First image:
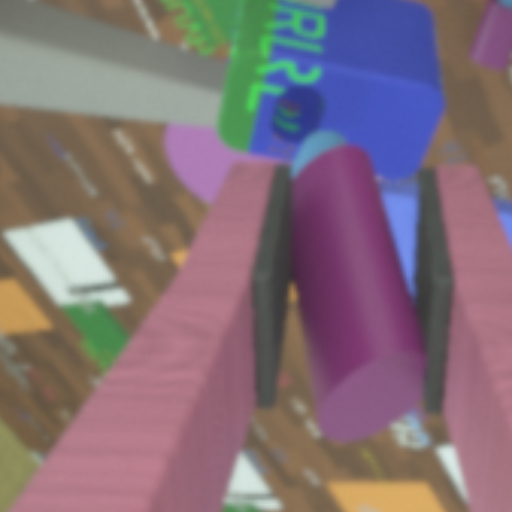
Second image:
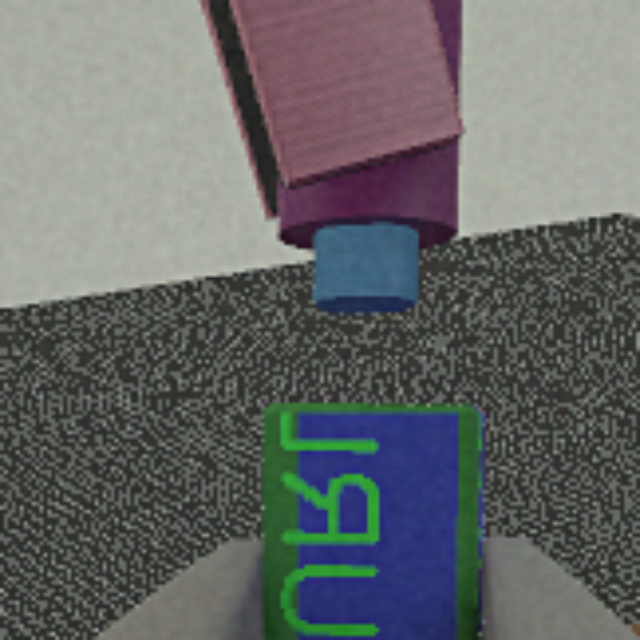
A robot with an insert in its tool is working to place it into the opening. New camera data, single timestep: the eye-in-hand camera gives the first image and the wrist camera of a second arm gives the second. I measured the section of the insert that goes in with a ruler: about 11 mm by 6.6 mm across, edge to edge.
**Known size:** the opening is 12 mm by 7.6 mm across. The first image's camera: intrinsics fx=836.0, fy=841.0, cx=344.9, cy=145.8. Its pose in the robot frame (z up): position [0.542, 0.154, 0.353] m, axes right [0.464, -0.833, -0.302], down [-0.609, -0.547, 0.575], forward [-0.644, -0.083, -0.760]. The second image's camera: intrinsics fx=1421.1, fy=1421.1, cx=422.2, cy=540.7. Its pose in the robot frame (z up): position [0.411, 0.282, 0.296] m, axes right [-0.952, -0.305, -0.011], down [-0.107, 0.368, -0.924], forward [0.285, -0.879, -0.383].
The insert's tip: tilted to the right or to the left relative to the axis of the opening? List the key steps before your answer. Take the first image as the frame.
Tip at (318, 156)
30 mm back along its center line: (358, 329)
If it were straight, that would be at (309, 325)
The difference has a component of 50.1 px to the right
At about 8.29 px/mm, that's 50.1 / 8.29 = 6.0 mm
Its back end leans asin(6.0 / 30) = 12° that way, so its tip points to the left
=> Left
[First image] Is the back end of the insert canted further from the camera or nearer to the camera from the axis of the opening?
Further
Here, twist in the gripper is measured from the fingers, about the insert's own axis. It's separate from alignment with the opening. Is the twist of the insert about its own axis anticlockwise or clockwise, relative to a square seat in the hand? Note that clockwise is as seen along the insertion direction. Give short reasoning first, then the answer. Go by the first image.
Across its tip, its midline runs from (298, 152) to (337, 159)
Square in the fingers, that would run from (296, 159) to (339, 153)
So it's rolled about 23° clockwise
=> Clockwise
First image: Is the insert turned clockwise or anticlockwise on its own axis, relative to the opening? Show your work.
Across its tip, its midline runs from (298, 152) to (337, 159)
Matched to the opening, that would run from (297, 155) to (338, 157)
So it's rolled about 9° clockwise
=> Clockwise
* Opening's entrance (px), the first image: (297, 115)
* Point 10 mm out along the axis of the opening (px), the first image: (294, 158)
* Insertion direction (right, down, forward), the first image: [0.01, -0.66, 0.75]
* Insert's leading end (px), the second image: (365, 304)
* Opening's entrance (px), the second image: (376, 404)
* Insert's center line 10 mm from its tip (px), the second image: (367, 211)
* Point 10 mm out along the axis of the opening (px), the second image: (376, 305)
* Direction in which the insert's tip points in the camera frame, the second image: [-0.02, 0.99, -0.12]
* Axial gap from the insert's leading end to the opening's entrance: 10.3 mm
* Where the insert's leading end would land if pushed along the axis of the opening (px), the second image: (364, 404)
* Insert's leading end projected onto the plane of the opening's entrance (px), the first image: (320, 112)
